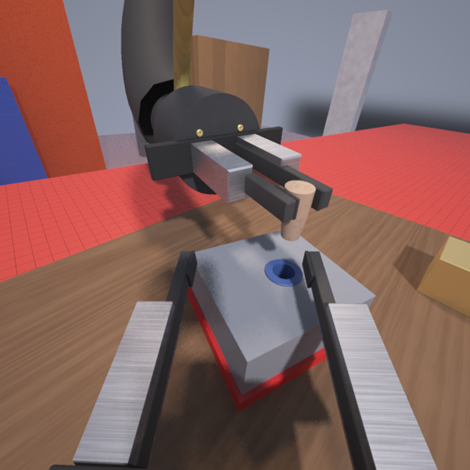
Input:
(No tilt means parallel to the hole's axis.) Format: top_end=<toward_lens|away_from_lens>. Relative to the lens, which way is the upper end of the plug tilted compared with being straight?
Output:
top_end=toward_lens

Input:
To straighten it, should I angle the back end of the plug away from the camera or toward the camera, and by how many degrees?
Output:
Away from the camera, 4.5 degrees

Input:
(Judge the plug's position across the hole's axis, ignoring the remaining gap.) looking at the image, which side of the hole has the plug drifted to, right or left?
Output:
left

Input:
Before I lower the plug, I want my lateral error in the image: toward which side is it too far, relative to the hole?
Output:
The left.
